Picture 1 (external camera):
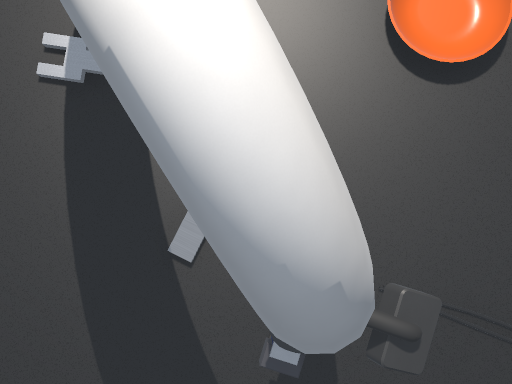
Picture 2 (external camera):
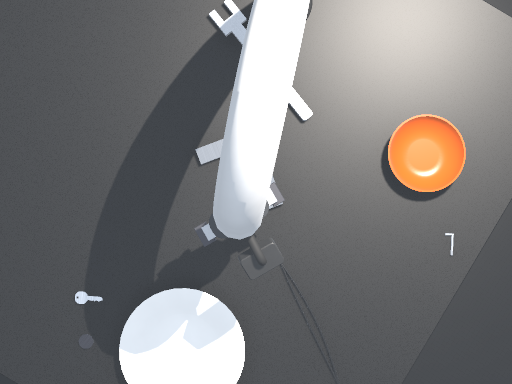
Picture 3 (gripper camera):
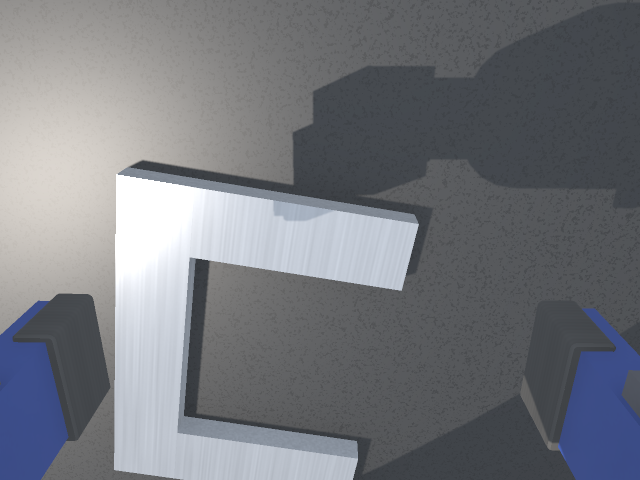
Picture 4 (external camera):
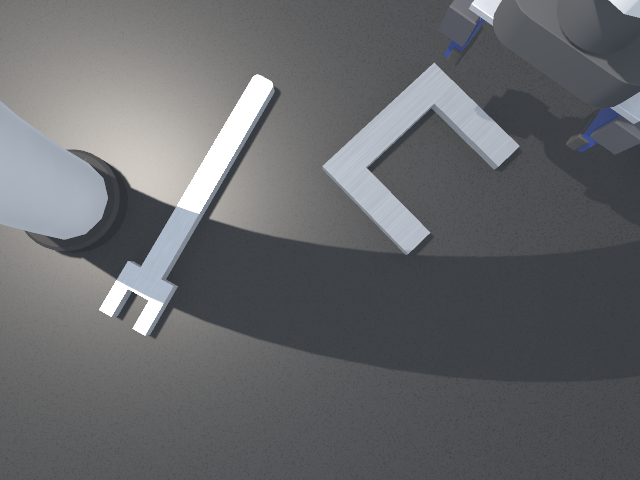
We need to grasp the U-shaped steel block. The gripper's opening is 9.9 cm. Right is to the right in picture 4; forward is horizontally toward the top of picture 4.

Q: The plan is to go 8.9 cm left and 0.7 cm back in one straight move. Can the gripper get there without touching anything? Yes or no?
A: Yes
